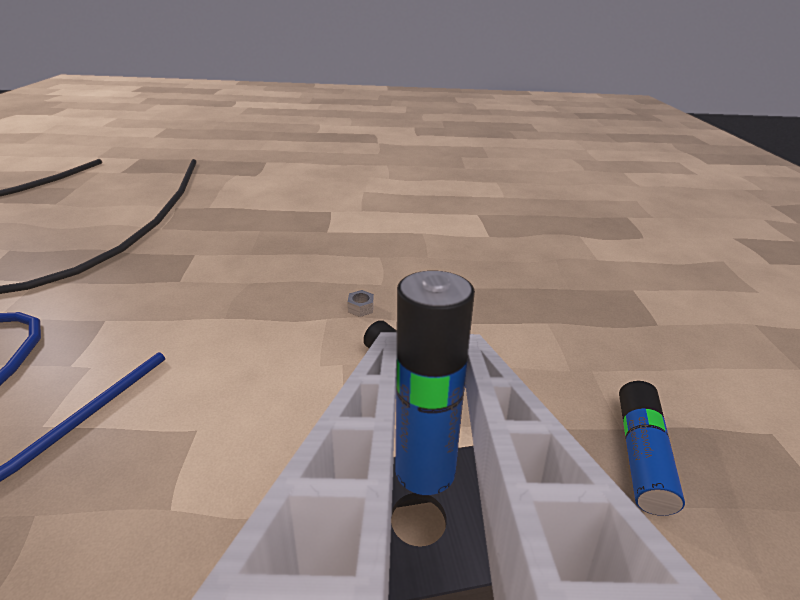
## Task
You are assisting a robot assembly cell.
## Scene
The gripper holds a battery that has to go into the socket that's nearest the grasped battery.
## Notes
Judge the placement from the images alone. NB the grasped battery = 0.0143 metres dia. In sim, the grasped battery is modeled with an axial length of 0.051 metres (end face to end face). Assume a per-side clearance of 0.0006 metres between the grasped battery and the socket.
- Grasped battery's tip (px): (425, 470)
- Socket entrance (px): (418, 518)
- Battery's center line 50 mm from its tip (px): (435, 286)
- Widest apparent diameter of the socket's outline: 56 px
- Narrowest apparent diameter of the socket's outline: 53 px
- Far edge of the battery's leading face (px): (427, 446)
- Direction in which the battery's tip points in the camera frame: [-0.01, 0.86, 0.51]
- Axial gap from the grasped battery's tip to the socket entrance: 26 mm
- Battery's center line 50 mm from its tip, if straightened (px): (444, 298)
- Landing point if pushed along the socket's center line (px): (418, 529)
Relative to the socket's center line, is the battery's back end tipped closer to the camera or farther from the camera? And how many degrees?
Farther, 4°
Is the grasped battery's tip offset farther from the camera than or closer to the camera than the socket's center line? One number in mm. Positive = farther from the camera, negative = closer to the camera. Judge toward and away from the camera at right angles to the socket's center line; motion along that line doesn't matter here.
-3
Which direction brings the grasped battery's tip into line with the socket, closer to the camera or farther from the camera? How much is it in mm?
Farther, 3 mm
